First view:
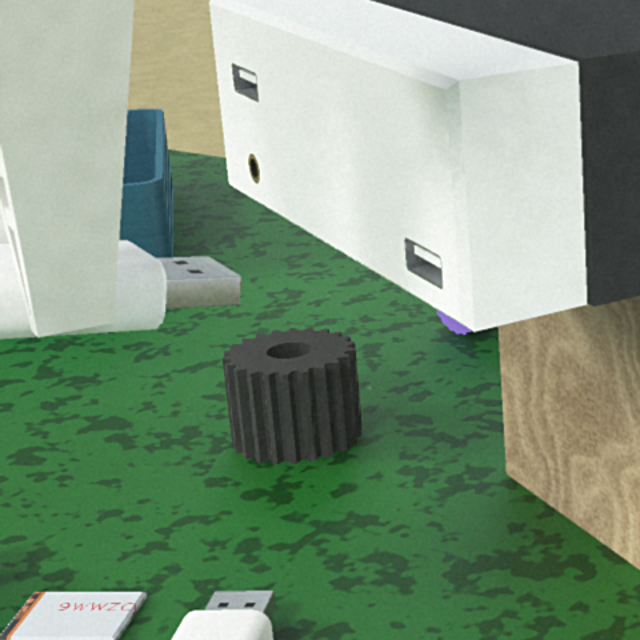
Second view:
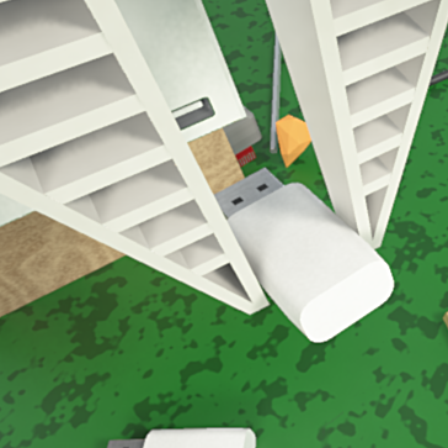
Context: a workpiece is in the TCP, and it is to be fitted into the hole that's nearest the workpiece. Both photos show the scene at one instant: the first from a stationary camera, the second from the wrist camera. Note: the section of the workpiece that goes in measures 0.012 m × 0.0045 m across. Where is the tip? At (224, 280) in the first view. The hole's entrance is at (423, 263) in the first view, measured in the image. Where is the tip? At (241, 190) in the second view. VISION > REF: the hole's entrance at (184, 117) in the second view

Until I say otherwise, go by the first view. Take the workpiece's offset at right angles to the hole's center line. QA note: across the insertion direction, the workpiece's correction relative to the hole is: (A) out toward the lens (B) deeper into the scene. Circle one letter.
B
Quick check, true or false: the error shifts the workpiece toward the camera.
True
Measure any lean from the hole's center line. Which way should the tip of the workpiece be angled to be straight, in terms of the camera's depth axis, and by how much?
Toward the camera, 6°
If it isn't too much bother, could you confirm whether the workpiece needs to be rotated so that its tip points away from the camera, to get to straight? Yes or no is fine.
No
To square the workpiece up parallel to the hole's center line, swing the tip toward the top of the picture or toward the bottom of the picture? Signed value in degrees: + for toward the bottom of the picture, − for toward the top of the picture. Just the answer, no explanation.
-8
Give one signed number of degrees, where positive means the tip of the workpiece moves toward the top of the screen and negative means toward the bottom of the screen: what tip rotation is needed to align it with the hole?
8
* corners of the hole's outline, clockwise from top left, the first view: (405, 238), (440, 257), (442, 288), (407, 268)
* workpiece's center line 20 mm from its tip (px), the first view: (88, 286)
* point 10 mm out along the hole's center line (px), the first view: (365, 275)
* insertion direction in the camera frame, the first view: [0.82, -0.20, 0.54]
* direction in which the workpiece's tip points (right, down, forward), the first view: [0.78, -0.05, 0.63]
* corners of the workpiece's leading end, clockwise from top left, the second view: (209, 196), (264, 166), (272, 184), (218, 213)
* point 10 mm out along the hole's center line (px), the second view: (202, 142)
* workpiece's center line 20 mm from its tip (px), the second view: (289, 239)
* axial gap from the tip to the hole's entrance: 32 mm
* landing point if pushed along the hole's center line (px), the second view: (178, 103)
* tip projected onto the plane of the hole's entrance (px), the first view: (422, 240)
